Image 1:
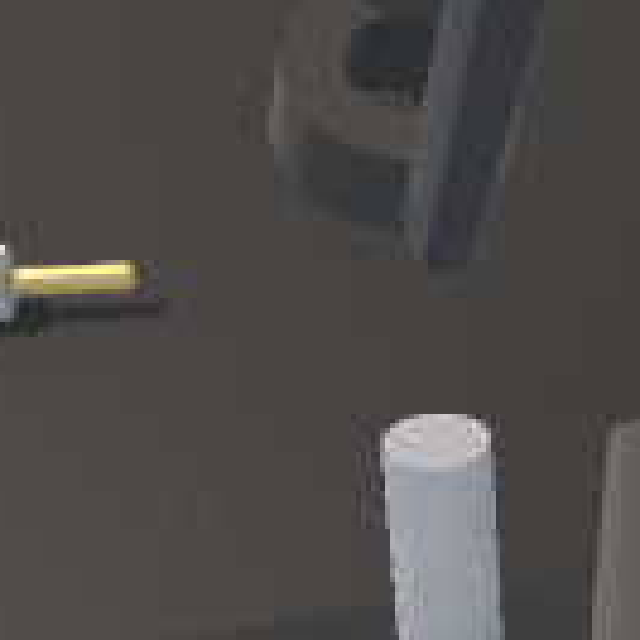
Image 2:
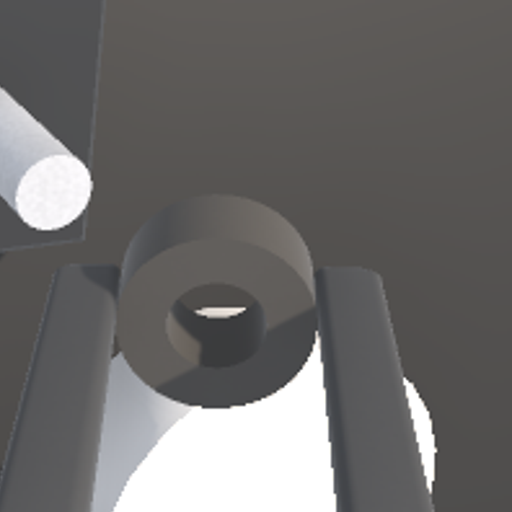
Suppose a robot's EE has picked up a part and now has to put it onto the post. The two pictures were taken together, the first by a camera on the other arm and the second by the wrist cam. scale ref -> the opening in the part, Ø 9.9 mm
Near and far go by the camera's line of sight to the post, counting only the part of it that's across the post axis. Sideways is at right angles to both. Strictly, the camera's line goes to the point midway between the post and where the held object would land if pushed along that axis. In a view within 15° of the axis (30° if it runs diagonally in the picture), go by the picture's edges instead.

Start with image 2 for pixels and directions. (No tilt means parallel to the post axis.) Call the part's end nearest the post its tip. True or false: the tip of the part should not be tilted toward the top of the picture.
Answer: True

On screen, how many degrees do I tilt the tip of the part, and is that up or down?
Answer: 24°, down

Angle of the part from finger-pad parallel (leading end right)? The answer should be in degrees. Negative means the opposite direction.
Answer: 0

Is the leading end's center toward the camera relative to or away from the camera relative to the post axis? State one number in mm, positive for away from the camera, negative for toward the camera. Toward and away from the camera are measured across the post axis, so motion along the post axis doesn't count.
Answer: 5.1

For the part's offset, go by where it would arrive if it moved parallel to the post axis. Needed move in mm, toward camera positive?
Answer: 5.1 mm

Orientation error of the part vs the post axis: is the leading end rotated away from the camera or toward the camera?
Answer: Away
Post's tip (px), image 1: [436, 440]
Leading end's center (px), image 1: [389, 136]
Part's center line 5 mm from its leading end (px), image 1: [397, 96]
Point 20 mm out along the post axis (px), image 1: [420, 228]
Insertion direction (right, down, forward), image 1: [0.06, 0.87, 0.49]
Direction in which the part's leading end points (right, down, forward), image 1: [-0.15, 0.54, 0.83]
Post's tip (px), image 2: [54, 192]
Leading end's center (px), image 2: [217, 277]
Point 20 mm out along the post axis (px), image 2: [129, 268]
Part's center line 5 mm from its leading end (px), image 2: [217, 303]
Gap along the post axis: 25.1 mm
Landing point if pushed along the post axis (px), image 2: [114, 182]
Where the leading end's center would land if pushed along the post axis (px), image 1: [410, 399]
